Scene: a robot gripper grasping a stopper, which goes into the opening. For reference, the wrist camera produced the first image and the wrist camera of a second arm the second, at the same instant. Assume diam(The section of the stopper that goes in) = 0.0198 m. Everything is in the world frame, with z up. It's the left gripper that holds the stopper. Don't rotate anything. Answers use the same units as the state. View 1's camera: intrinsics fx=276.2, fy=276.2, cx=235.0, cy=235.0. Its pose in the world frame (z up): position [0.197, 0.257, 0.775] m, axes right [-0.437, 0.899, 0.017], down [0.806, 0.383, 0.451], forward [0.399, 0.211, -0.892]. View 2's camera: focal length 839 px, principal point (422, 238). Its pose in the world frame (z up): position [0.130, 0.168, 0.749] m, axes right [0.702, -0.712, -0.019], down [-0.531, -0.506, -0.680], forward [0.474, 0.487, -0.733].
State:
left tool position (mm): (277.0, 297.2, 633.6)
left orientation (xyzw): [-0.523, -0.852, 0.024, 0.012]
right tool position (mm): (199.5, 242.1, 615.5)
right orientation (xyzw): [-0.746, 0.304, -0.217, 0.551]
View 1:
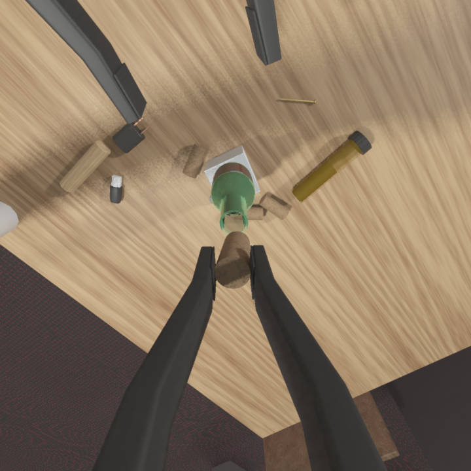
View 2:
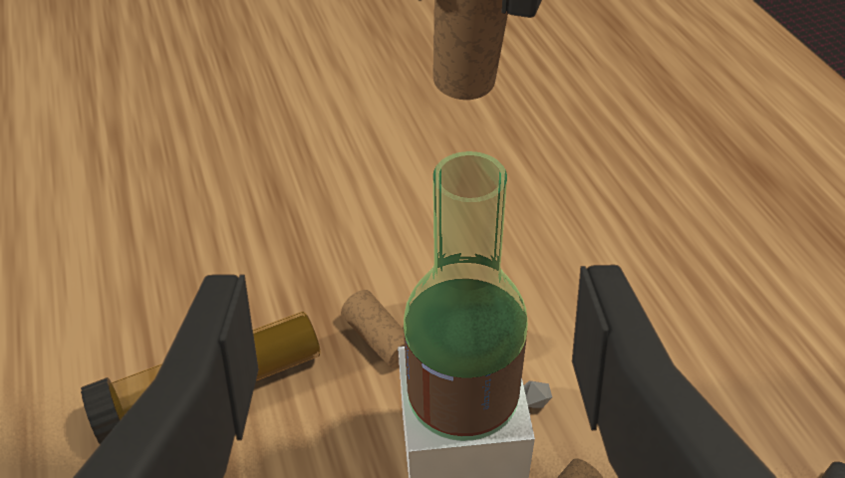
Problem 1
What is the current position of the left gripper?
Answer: (277.0, 297.2, 633.6)
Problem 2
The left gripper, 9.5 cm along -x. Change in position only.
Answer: (-95.0, 0.0, 0.0)
